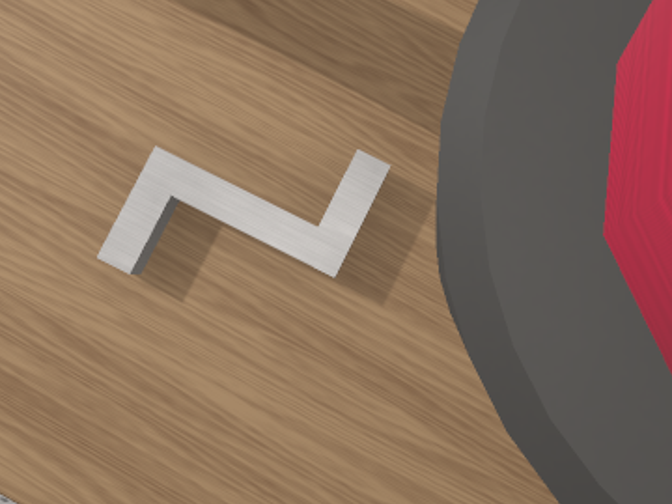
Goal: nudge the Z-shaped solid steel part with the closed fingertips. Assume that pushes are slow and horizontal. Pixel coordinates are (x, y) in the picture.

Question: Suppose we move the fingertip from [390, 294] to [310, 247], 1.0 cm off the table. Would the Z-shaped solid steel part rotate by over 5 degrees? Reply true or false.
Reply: false
